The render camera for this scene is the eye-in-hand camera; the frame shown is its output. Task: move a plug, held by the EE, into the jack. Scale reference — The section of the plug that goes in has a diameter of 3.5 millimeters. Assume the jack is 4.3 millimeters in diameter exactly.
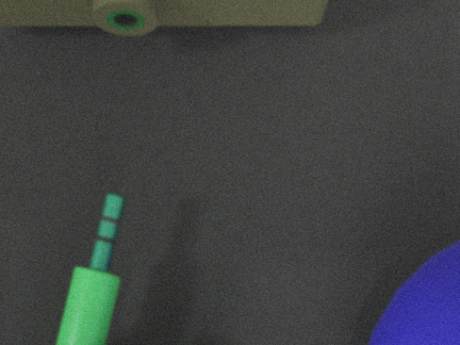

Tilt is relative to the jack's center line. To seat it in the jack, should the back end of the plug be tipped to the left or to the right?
right
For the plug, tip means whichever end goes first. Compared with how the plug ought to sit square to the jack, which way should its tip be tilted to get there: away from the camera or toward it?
Away from the camera
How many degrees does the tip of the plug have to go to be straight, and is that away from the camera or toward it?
3°, away from the camera
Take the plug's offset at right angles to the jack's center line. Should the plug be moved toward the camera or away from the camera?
toward the camera
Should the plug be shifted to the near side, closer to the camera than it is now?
Yes
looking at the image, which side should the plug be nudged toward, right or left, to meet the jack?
right
